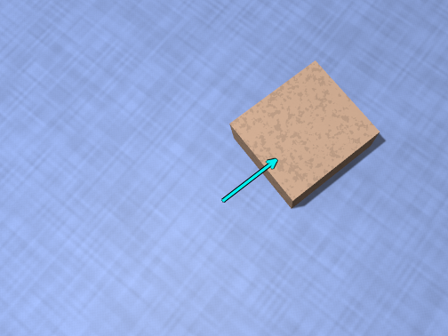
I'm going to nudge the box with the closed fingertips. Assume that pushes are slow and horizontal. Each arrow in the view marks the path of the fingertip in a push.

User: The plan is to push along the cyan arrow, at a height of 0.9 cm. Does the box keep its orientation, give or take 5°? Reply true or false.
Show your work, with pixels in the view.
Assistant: The push goes from (223, 200) to (275, 160).
In the view, it goes mostly right.
The center of mass is at (303, 135).
The push's line passes through the center of mass.
Pushing right, through the center of mass, slides it with almost no turn.
Answer: true
